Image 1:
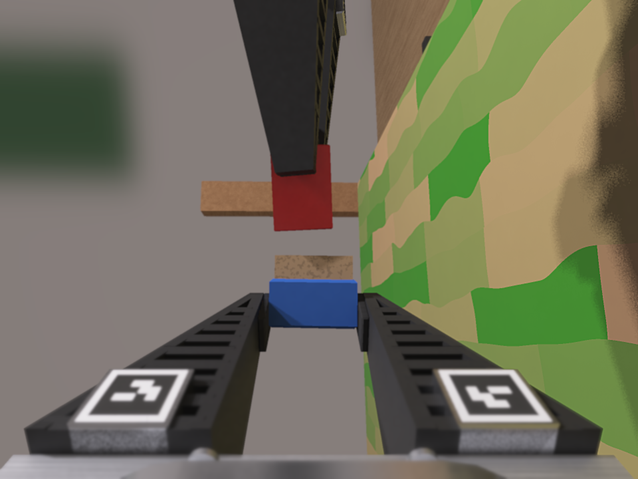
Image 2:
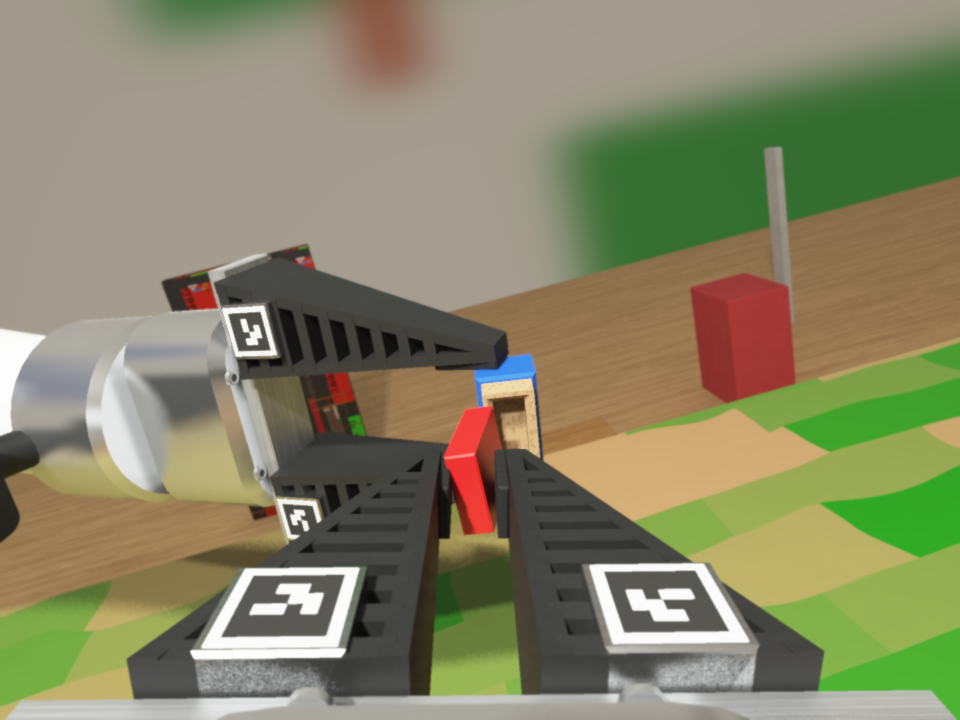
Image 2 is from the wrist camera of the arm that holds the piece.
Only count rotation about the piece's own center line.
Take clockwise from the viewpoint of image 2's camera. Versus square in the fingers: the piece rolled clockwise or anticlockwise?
Anticlockwise
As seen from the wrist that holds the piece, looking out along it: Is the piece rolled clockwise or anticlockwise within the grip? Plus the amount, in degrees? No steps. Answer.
12° anticlockwise
